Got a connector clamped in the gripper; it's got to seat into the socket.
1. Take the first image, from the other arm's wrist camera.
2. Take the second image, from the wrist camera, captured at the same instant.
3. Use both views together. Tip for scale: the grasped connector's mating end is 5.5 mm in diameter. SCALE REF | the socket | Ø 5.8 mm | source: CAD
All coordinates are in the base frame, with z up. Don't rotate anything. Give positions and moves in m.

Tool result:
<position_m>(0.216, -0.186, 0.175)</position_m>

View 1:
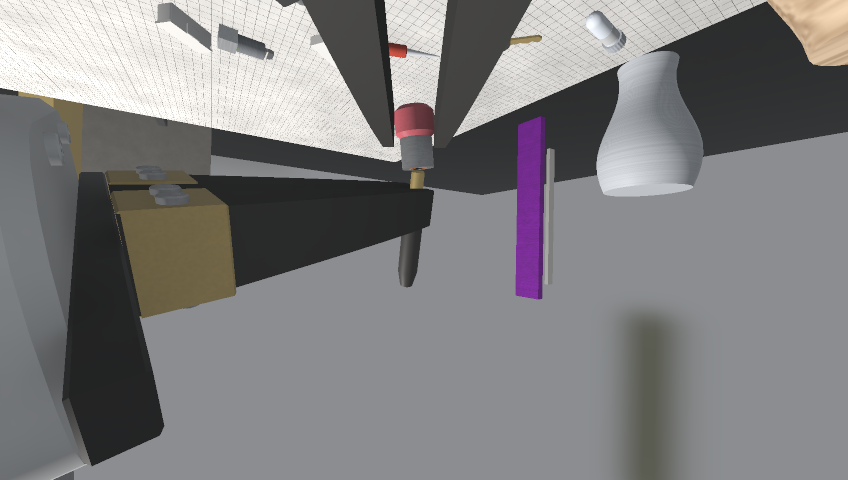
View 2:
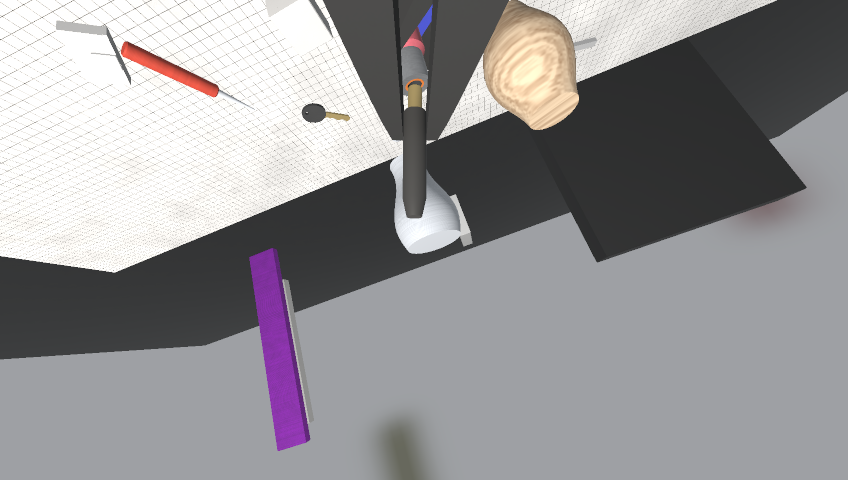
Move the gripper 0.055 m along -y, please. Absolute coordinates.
(0.216, -0.241, 0.175)
